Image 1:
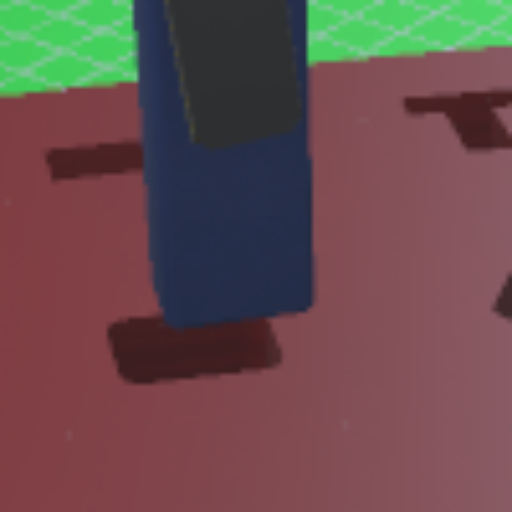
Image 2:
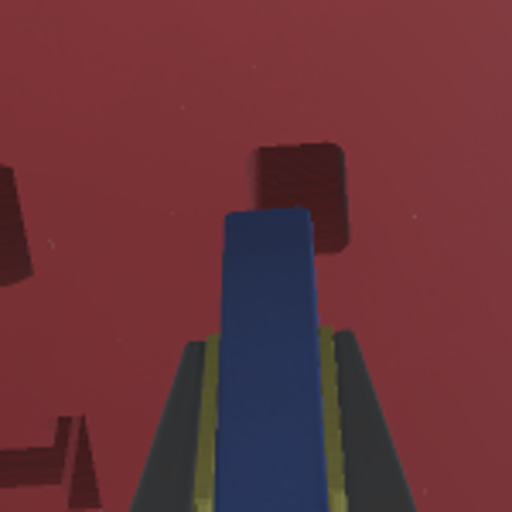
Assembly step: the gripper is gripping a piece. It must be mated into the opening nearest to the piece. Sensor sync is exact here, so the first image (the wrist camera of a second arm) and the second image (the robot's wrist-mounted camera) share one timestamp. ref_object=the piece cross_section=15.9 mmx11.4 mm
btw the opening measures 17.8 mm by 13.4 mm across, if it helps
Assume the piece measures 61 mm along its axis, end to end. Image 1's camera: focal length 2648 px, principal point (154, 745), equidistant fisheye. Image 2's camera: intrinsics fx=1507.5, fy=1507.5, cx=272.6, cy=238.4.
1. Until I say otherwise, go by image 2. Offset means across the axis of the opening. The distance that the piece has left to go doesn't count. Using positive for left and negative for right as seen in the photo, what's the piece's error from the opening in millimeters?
+3.9 mm

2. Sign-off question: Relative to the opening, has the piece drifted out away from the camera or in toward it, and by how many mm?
Out away from the camera, 3.7 mm

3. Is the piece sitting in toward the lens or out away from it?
out
